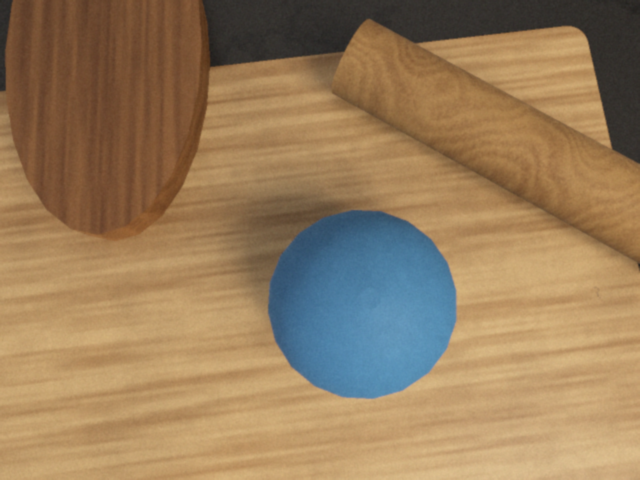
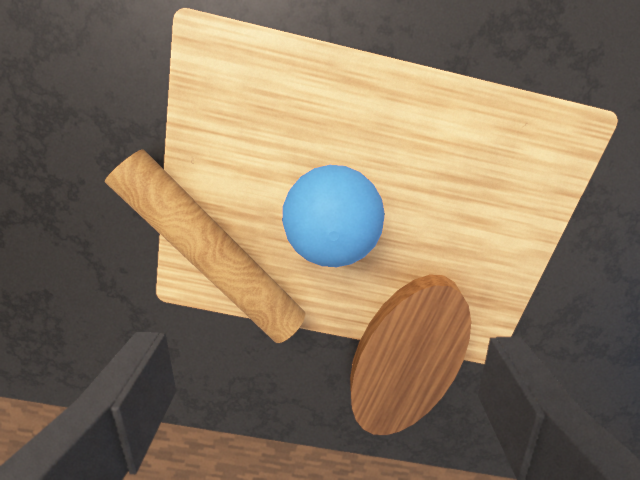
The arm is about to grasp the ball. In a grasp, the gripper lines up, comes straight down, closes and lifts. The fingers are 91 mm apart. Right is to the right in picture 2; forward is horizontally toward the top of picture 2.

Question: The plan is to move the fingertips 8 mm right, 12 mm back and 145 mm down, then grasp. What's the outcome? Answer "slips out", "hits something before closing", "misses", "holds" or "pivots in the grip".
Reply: holds

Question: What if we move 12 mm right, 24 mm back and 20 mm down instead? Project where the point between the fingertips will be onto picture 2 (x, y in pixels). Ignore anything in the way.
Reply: [358, 380]

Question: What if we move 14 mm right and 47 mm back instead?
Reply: [365, 474]
